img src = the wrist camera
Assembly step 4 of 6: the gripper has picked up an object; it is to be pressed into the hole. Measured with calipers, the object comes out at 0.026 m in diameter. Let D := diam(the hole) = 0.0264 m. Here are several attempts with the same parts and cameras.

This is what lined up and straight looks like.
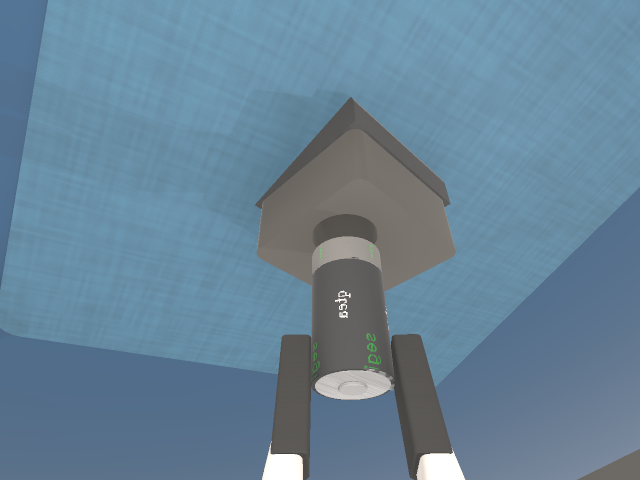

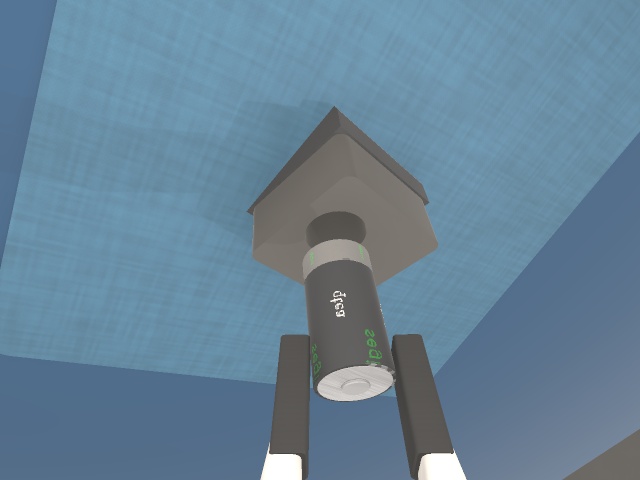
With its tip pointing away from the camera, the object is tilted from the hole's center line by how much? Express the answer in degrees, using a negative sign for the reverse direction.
0
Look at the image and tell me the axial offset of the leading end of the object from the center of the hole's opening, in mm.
18.9 mm

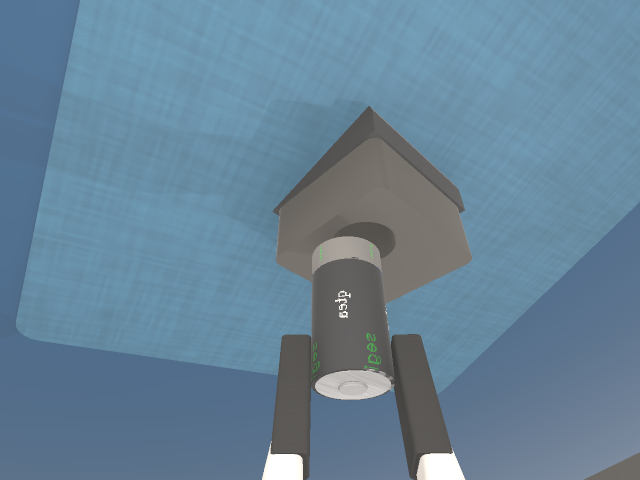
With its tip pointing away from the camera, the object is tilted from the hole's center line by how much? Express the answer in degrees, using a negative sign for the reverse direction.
0
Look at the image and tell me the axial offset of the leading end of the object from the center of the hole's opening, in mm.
10.0 mm

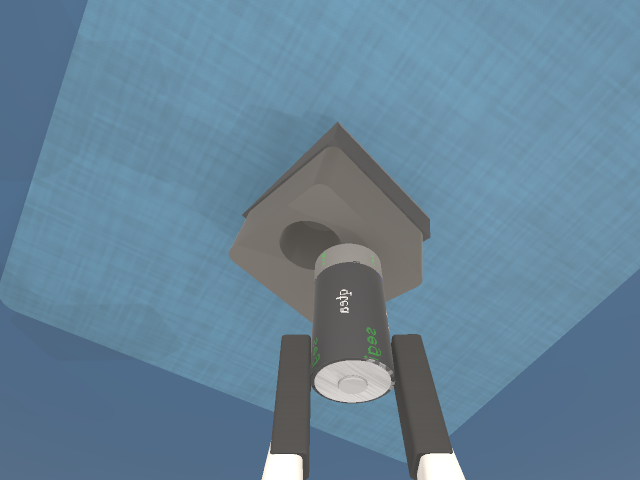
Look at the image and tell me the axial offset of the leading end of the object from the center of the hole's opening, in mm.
7.3 mm
